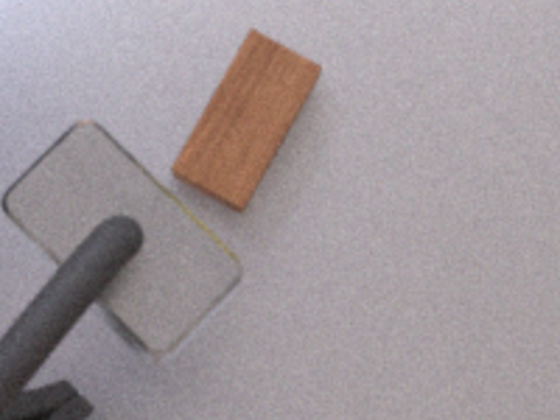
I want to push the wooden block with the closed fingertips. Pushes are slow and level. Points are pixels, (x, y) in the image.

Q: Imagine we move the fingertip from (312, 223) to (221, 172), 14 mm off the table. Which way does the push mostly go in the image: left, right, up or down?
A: left

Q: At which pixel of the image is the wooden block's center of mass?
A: (246, 121)

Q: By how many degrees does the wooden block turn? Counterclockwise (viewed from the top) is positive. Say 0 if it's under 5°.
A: -32
